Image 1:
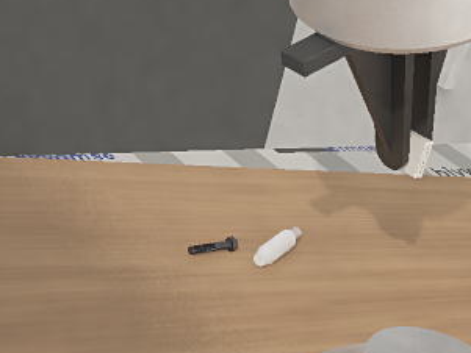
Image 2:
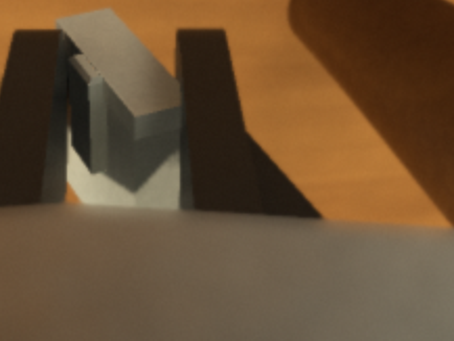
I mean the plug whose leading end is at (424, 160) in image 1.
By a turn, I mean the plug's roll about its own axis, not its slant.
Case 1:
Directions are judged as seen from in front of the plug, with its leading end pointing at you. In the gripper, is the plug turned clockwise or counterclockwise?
Clockwise
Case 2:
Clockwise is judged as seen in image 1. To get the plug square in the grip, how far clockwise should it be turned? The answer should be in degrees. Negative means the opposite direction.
-23.8
